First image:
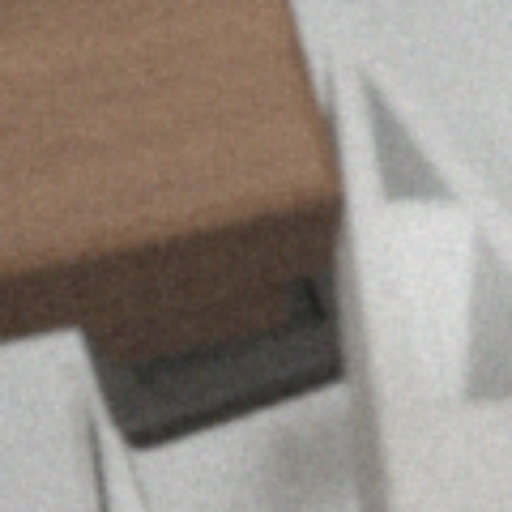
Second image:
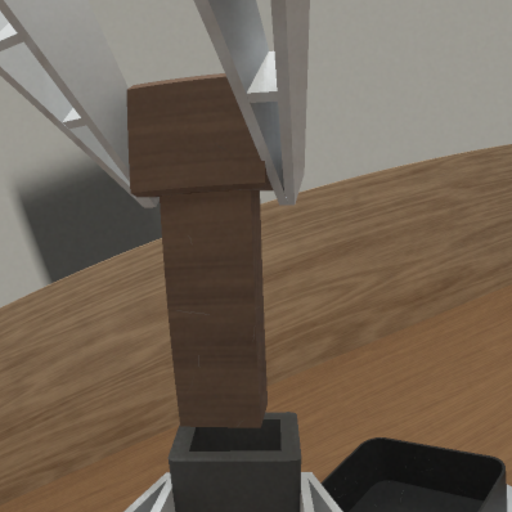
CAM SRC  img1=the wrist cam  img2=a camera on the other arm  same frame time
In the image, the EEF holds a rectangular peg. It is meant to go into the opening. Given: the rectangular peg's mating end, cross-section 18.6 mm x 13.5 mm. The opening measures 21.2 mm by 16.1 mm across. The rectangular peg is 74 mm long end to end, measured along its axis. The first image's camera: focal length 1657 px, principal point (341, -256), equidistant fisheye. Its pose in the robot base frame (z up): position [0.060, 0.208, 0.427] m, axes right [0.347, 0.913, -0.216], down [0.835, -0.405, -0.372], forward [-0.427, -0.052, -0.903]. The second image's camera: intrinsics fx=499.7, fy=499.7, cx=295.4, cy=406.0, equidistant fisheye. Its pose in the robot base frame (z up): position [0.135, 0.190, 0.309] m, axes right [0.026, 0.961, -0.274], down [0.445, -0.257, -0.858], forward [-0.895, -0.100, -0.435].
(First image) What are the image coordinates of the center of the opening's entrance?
(208, 285)

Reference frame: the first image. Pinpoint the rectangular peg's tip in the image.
(185, 284)

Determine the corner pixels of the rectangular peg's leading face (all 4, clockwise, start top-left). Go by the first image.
(85, 244), (256, 203), (288, 324), (113, 365)

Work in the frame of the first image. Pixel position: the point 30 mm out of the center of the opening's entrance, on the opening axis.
(199, 223)

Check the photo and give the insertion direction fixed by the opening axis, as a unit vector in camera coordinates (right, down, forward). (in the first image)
[-0.05, 0.49, 0.87]

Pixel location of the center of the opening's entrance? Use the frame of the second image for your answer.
(236, 434)

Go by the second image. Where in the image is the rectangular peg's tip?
(225, 414)

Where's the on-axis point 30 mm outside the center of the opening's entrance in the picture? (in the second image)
(232, 312)

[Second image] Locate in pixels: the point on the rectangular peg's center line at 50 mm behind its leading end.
(211, 197)

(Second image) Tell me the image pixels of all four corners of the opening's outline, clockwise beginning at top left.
(197, 419), (280, 419), (281, 450), (188, 451)

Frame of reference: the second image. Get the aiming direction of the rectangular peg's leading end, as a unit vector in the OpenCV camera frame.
[0.02, 0.92, 0.40]

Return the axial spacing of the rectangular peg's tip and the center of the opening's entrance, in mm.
5 mm

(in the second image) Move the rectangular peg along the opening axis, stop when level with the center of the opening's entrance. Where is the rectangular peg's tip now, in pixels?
(226, 434)

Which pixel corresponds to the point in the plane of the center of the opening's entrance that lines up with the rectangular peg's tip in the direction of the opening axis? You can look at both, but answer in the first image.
(187, 293)

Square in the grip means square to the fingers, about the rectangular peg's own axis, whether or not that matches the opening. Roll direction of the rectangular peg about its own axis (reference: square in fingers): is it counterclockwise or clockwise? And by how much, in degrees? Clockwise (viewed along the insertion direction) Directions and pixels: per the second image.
counterclockwise, 13 degrees

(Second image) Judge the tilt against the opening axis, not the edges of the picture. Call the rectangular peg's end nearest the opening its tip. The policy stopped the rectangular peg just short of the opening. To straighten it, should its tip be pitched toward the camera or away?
Its tip should be pitched away from the camera.

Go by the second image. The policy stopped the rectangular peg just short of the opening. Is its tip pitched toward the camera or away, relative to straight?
Its tip is pitched toward the camera.

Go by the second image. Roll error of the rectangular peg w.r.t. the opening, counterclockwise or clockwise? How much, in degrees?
clockwise, 6 degrees

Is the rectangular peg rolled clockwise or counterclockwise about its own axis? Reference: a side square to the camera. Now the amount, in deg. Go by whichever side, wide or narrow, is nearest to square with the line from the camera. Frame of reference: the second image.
clockwise, 13 degrees

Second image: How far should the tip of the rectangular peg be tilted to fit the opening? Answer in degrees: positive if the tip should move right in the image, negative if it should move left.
-2°

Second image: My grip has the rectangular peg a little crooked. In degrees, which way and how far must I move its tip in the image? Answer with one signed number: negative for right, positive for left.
2°

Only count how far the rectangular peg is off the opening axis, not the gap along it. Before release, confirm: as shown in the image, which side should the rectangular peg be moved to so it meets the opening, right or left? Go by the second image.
Right

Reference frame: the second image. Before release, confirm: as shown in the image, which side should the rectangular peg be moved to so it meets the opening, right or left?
Right

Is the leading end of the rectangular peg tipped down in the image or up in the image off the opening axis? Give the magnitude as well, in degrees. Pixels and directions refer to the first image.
down, 1 degree
